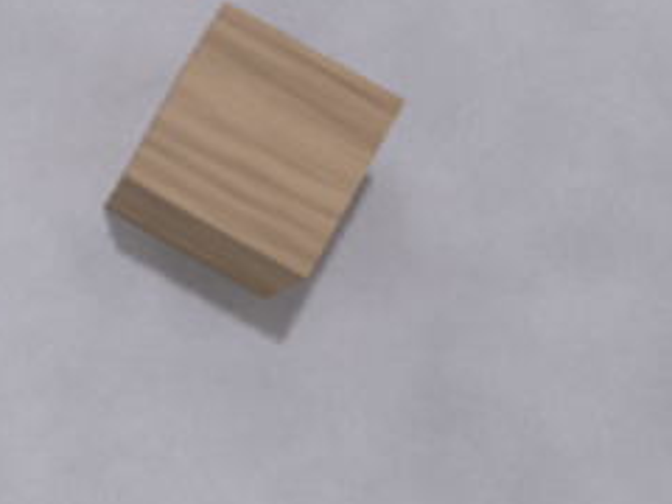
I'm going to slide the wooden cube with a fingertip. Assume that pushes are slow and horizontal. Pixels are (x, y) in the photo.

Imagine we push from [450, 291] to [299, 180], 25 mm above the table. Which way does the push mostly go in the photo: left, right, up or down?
left

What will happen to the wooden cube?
It slides along with almost no turn.
